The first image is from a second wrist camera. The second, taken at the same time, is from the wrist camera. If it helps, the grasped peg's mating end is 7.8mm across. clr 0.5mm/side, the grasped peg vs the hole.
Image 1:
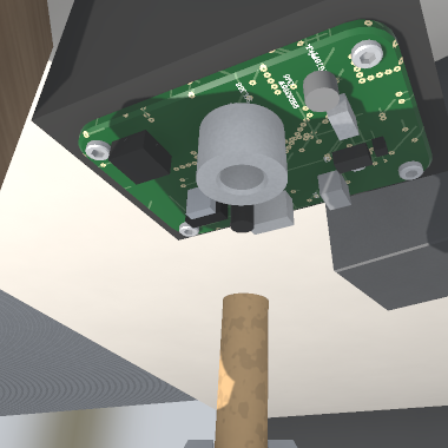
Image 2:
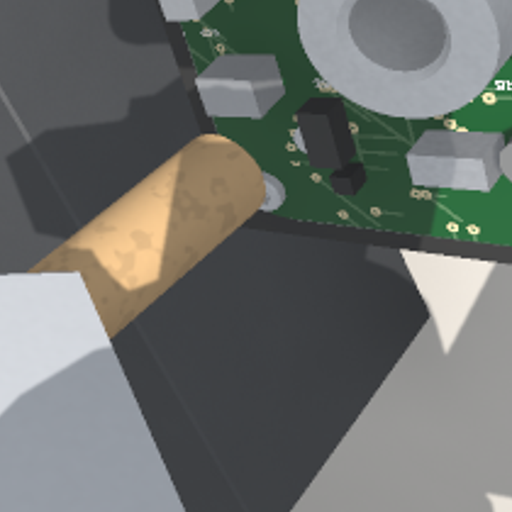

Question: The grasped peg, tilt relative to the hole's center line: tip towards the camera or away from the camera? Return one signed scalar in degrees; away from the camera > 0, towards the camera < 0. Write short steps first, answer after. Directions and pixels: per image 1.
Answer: Tip at [245, 300]
20 mm back along its center line: [241, 433]
If it were straight, that would be at [246, 431]
The difference has a component of 2.1 px away from the camera
At about 1.21 px/mm, that's 2.1 / 1.21 = 1.7 mm
Its back end leans asin(1.7 / 20) = 5° that way, so its tip points towards the camera
Answer: -5
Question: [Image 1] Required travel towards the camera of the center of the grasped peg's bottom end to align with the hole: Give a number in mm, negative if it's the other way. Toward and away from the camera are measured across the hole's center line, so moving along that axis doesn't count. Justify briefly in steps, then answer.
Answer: Image 1: tip at [245, 300], hole at [241, 180]
Image 2: tip at [224, 175], hole at [391, 35]
Let g be the gap along the axis, d the offset away from image 1's camera, and s the offset to the right in image 1
s ≈ 0.6 mm
In image 1 it looks 20.6 mm out along the axis: 0.81 g + 0.58 d = 20.6
In image 2 it looks -2.4 mm across the axis (right is positive): -0.94 d + 0.34 s = -2.4
Solving: g = 23.4 mm, d = 2.8 mm
Answer: 2.8
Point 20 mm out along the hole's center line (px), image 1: [242, 274]
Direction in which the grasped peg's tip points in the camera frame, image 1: [0.04, -0.84, 0.55]
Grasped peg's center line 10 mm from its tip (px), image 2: [147, 239]
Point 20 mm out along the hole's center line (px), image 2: [277, 160]
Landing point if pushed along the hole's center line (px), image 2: [360, 29]
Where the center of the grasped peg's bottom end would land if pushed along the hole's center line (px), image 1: [245, 188]
